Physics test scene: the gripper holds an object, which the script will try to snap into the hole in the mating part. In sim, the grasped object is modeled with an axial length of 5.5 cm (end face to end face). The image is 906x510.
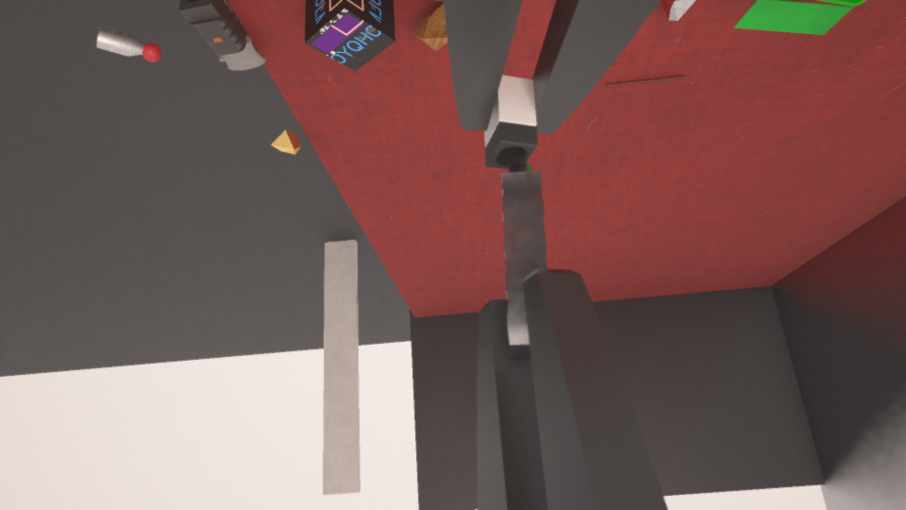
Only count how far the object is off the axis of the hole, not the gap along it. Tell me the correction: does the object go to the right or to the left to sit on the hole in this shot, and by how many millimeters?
To the left, 2 millimeters
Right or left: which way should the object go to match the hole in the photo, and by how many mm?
Left, 2 mm
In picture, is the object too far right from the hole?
Yes
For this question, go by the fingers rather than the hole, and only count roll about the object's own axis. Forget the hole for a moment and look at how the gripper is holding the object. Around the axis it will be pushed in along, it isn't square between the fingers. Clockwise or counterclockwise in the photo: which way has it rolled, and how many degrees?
counterclockwise, 28 degrees
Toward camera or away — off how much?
4 mm away from the camera.
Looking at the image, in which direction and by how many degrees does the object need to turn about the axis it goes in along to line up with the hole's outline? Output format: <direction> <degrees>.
clockwise 20
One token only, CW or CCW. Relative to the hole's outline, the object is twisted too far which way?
CCW
